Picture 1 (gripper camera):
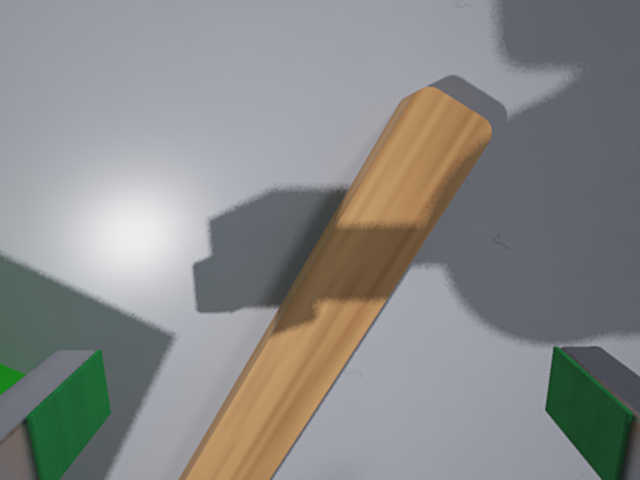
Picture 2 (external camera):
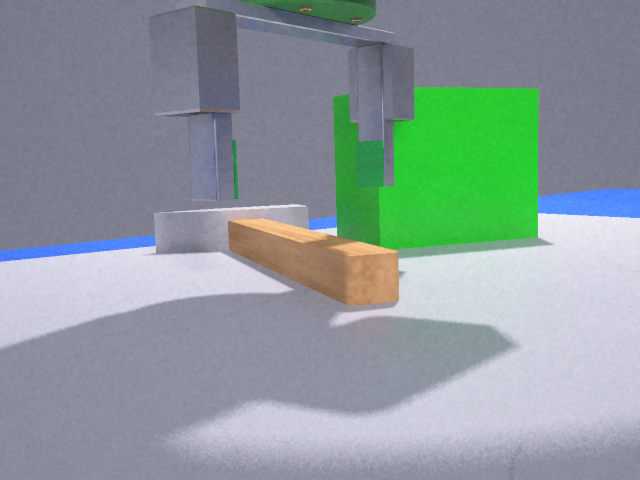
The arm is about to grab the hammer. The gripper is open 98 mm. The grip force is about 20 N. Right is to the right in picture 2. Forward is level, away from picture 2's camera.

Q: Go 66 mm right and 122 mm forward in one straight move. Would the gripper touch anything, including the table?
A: Yes
